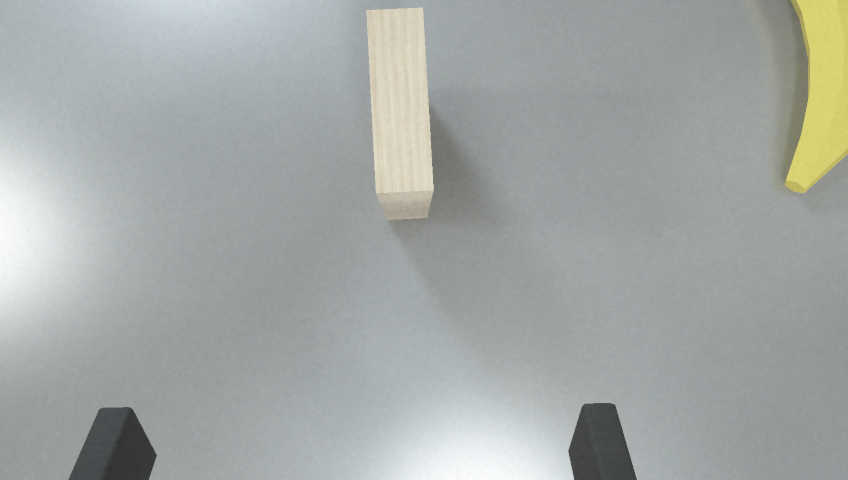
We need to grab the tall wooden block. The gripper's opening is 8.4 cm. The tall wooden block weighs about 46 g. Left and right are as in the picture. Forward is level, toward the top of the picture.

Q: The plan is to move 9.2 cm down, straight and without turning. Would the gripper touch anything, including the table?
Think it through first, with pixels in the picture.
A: Path of the gripper's tip: (361, 429) to (383, 365)
Height above the table: 13.8 cm to 4.6 cm
Nothing is in the way.
Answer: No.

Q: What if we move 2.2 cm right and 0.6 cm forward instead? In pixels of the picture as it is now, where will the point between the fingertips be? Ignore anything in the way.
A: (472, 397)

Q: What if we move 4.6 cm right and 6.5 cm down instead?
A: (530, 377)

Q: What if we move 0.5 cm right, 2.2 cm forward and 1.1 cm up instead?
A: (387, 320)

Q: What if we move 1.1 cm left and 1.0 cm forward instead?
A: (306, 376)

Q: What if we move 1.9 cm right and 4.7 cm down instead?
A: (445, 388)

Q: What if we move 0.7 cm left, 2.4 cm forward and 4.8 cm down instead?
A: (351, 301)
